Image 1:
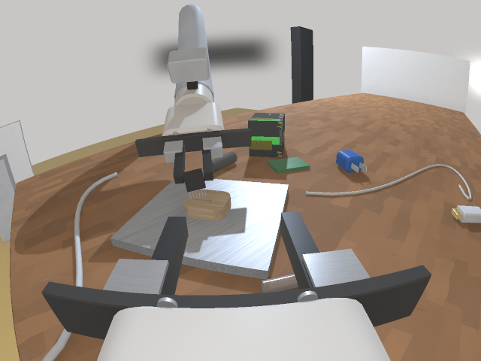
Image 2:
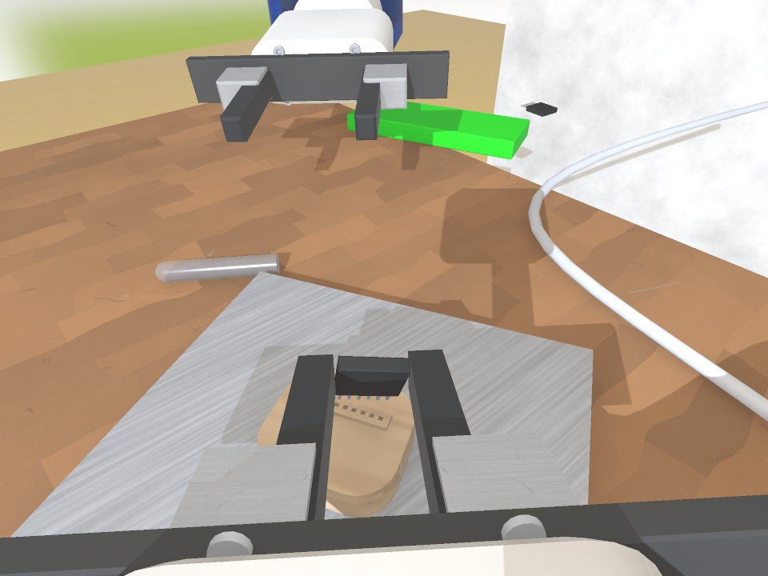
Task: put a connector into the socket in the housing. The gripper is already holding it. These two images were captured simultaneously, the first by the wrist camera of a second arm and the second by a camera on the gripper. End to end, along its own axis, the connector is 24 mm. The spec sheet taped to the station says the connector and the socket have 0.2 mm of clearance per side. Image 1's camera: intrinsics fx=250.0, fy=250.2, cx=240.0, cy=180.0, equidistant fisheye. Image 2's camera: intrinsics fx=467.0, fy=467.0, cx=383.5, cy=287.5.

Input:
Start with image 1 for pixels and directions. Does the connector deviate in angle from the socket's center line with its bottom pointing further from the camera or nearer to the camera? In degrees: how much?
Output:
Nearer, 20 degrees
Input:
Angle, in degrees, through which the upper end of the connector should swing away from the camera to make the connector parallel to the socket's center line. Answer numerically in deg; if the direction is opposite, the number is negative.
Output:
-20
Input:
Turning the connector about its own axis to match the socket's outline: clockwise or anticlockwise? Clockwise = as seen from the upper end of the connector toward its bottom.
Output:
Clockwise
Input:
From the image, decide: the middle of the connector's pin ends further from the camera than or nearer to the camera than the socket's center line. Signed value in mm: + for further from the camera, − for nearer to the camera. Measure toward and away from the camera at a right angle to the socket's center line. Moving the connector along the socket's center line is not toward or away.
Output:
-2
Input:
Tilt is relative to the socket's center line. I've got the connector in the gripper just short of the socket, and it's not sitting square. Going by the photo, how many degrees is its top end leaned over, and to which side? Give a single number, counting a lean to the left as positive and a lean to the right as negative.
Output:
7°
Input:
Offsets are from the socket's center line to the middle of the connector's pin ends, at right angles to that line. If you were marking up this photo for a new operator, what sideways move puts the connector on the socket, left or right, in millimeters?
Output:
Right, 2 mm
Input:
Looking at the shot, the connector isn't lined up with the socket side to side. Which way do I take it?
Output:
Right
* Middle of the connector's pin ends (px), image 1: [198, 197]
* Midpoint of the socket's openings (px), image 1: [200, 199]
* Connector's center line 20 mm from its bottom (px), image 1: [193, 174]
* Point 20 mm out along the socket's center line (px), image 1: [198, 178]
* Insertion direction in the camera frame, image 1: [0.04, 0.90, 0.42]
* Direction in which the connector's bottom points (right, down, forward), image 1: [0.22, 0.97, 0.12]
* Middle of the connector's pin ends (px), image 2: [363, 398]
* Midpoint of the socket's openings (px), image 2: [358, 411]
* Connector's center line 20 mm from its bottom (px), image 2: [372, 370]
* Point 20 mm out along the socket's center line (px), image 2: [354, 360]
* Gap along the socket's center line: 3 mm
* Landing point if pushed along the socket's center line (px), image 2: [363, 405]
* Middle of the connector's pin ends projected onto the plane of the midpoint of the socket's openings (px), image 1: [199, 200]
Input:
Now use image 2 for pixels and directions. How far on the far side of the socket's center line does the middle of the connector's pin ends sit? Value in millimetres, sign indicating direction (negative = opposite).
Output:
2
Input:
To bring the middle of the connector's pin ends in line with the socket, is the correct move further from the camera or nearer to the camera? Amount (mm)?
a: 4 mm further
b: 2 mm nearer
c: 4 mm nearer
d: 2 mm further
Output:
b
